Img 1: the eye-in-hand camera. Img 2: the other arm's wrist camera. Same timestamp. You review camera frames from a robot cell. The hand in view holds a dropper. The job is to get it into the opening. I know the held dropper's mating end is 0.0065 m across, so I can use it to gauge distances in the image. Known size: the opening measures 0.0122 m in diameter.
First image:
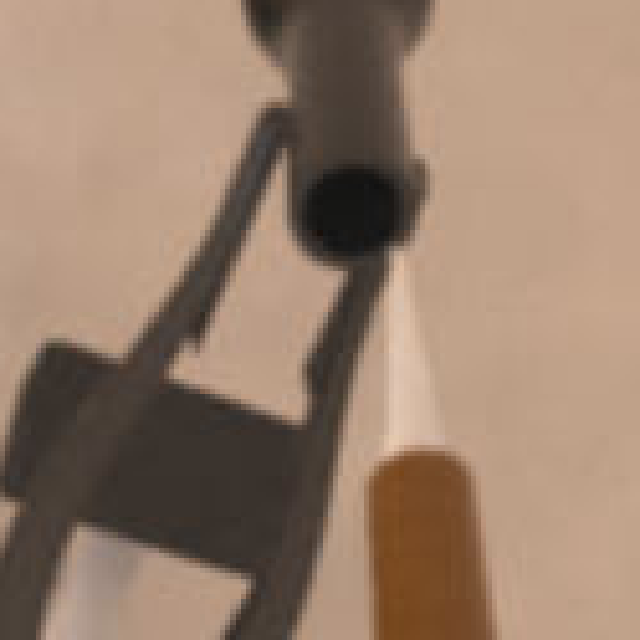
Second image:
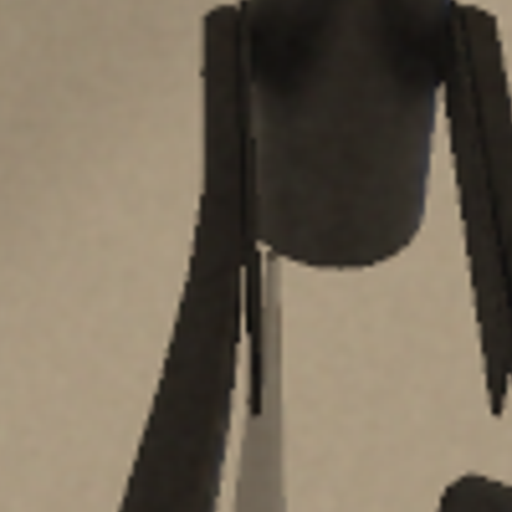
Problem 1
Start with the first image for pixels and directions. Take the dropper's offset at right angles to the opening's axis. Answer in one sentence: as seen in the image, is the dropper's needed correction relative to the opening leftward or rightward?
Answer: Its needed correction is leftward.

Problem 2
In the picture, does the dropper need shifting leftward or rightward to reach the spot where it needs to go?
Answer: It needs shifting leftward.

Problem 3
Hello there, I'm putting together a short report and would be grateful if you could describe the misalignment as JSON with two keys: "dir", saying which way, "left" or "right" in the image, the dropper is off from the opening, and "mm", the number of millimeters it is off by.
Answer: {"dir": "right", "mm": 4.8}

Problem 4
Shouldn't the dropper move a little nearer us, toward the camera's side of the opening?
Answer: Yes
